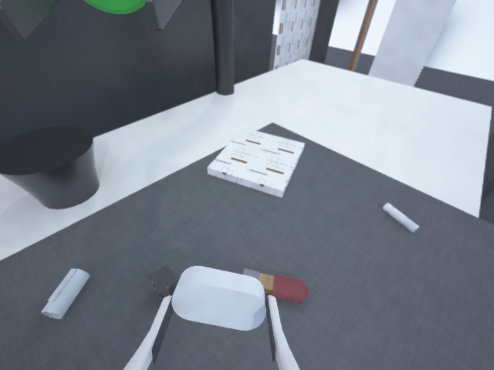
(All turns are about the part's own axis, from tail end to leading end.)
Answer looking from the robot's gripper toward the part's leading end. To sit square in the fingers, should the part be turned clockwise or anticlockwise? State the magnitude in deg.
anticlockwise, 12.7 deg
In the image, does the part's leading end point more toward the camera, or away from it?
away
